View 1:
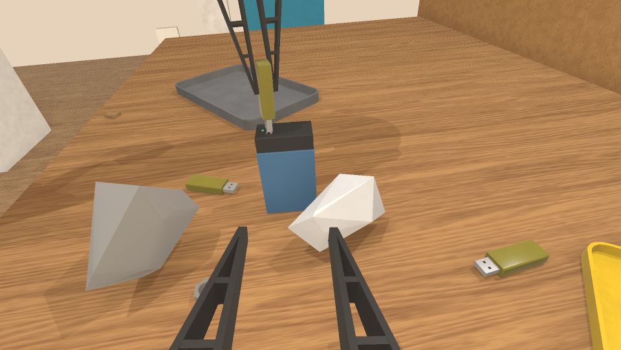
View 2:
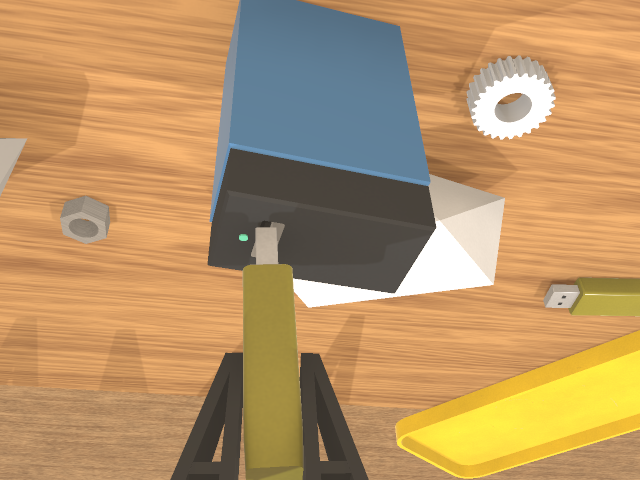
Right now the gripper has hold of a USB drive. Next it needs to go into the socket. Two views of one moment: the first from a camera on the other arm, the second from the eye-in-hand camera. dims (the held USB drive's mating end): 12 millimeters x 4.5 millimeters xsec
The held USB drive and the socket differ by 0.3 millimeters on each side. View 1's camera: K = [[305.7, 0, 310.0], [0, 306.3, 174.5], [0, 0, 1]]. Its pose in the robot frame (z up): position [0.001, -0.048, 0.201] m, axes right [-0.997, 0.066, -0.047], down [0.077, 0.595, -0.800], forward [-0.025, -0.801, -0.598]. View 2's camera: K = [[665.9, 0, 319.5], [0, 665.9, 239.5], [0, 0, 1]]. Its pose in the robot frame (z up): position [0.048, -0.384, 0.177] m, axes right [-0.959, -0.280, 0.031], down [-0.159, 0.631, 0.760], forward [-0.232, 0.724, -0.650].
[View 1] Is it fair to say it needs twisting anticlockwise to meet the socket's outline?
No
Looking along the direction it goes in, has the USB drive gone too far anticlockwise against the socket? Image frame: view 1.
Yes
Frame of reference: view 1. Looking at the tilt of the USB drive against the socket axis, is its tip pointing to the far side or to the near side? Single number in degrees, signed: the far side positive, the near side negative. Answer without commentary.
0
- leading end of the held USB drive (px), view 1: [268, 129]
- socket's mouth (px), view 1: [269, 130]
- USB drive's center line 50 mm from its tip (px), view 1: [263, 66]
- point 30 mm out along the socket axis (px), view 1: [264, 95]
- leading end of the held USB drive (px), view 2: [265, 244]
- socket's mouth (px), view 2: [267, 240]
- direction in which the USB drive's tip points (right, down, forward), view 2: [-0.08, -0.76, 0.65]
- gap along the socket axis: 1 mm
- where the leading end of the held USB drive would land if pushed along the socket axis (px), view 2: [266, 240]
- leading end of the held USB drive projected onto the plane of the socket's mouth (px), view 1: [269, 130]
